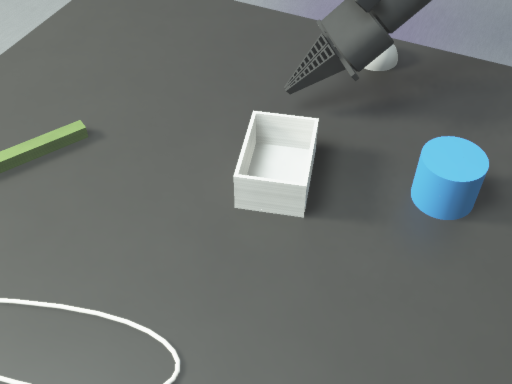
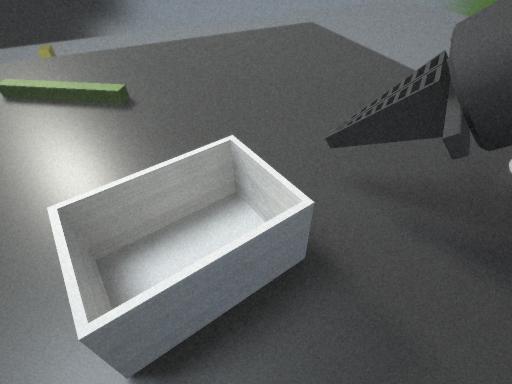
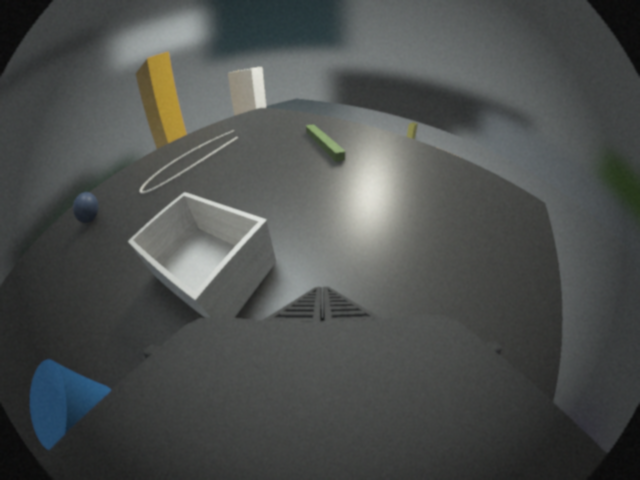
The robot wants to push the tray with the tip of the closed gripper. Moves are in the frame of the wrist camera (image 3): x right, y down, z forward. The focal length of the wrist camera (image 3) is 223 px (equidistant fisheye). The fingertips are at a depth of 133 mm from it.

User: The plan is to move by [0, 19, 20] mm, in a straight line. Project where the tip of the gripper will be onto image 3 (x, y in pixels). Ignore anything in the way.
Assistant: [322, 312]

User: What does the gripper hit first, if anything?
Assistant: Nothing

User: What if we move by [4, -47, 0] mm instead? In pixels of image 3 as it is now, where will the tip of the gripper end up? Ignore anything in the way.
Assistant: [328, 215]

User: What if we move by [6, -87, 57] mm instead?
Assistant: [328, 177]
